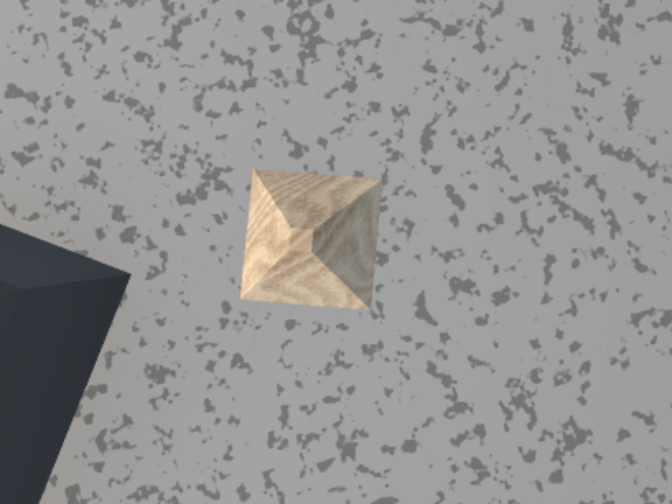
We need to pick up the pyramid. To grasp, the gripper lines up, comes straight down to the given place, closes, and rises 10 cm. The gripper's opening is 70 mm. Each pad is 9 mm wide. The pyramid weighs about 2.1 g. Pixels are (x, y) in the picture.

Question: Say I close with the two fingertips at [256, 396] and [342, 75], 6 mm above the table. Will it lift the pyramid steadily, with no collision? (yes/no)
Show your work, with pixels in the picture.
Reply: Way in: clear.
The fingers overlap it by 4 mm from their tips.
They meet a corner or a slope.
That's too steep for friction to hold.
Answer: no
